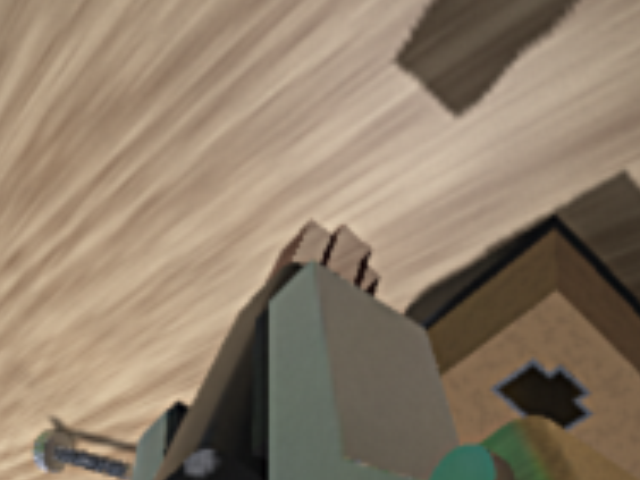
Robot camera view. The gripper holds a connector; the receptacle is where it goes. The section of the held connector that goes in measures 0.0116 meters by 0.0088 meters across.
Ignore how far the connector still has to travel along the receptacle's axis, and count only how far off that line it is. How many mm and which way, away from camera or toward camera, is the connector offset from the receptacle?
19.2 mm toward the camera.
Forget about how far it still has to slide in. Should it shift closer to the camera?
No
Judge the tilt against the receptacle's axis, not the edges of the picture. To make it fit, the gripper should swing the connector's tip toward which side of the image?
Right
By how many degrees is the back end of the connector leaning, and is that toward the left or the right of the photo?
2°, toward the right.
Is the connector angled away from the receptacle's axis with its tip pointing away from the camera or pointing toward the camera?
away
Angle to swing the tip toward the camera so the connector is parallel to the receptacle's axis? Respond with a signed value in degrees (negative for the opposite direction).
3
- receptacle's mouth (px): [542, 401]
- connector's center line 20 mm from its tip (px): [298, 347]
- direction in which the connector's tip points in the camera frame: [0.24, -0.59, 0.77]
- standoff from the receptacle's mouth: 3.1 mm
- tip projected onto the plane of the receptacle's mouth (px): [335, 250]
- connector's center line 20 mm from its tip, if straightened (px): [292, 353]
